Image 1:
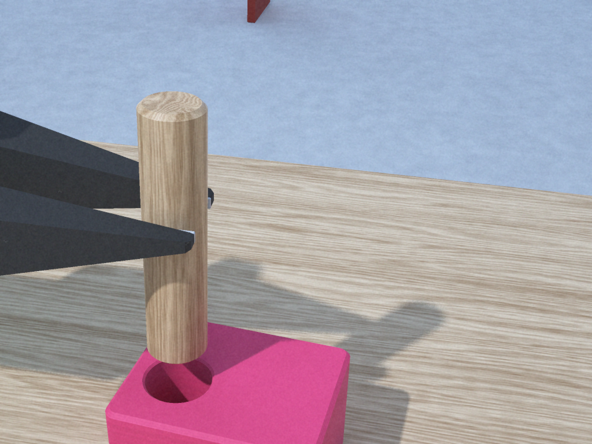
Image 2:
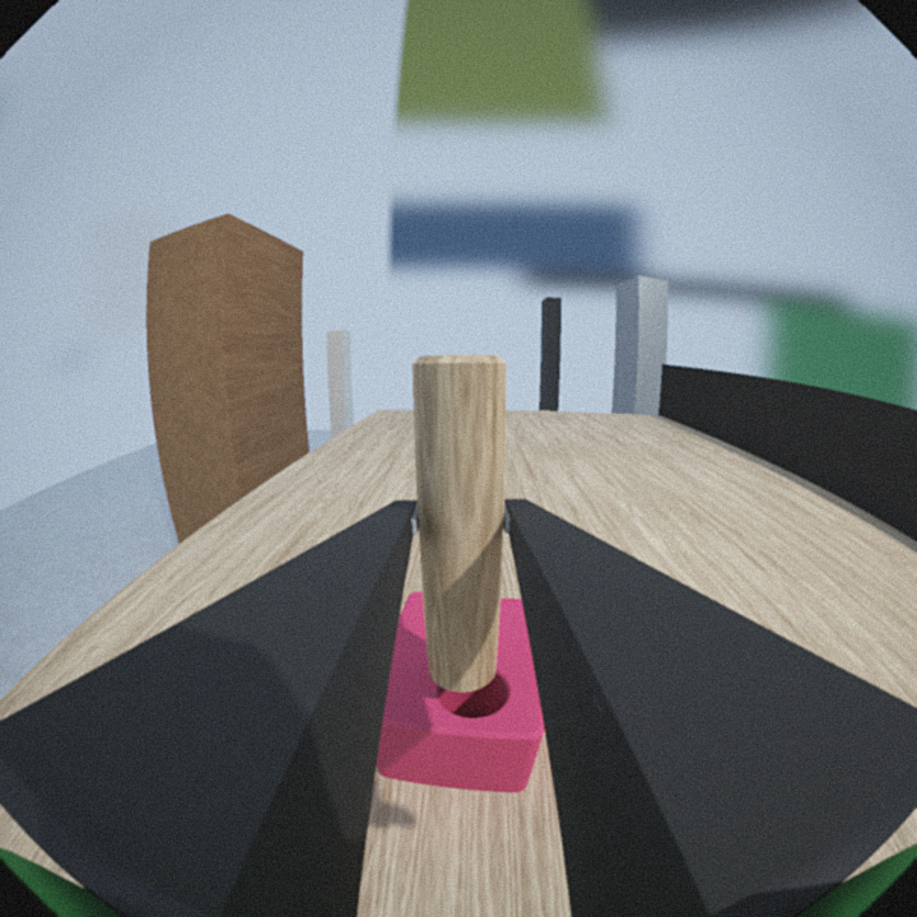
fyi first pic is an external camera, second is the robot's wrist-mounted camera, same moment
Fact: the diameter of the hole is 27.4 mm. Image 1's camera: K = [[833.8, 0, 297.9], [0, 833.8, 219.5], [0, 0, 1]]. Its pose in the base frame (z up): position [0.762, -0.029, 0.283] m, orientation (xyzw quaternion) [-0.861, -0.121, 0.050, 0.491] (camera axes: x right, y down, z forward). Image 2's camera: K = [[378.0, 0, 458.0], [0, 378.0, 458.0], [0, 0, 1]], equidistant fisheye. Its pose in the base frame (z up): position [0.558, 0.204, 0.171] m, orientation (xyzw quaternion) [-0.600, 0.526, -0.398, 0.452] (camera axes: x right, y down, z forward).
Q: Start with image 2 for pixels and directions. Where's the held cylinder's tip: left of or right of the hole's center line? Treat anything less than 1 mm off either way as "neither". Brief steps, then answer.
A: Lower end at (462, 670), hole at (472, 689)
Gap along the axis ≈ 12.3 mm
Pushed straight in, it lands at (462, 691)
Its miss has a component of 10.6 px left
Scale that way ≈ 2.62 px/mm
Offset = 10.6 / 2.62 = 4.0 mm
=> left

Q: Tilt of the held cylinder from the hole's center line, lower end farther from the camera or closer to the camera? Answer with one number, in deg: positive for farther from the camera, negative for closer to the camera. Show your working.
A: If it were straight, the held cylinder would be seen about 42° from end-on
It's seen about 43° from end-on
Its top leans 43 - 42 = 1° farther from the camera, so its lower end points closer to the camera
=> -1

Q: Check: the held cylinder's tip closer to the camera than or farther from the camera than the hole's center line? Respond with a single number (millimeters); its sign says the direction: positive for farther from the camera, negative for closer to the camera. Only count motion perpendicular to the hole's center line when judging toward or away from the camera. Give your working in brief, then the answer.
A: Image 2: lower end at (462, 670), hole at (472, 689)
Image 1: lower end at (177, 347), hole at (178, 378)
Let g be the gap along the axis, d the offset away from image 2's camera, and s the offset to the right in image 2
s ≈ -4.0 mm
In image 2 it looks 6.8 mm out along the axis: 0.63 g + 0.77 d + 0.02 s = 6.8
In image 1 it looks 12.0 mm out along the axis: 0.75 g - 0.21 d - 0.63 s = 12.0
Solving: g = 12.3 mm, d = -1.1 mm
=> -1.1

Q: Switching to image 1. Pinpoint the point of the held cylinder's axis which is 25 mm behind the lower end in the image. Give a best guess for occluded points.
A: (176, 297)

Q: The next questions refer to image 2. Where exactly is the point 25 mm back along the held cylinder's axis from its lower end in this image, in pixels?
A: (461, 619)

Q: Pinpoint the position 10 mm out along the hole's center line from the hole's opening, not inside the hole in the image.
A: (473, 672)

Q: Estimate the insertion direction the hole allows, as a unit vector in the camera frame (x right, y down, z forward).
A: [0.00, 0.96, 0.27]

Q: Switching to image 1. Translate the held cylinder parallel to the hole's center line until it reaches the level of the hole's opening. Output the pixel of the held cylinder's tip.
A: (178, 371)

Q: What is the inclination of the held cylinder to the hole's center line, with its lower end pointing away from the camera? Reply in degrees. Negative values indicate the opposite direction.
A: 0
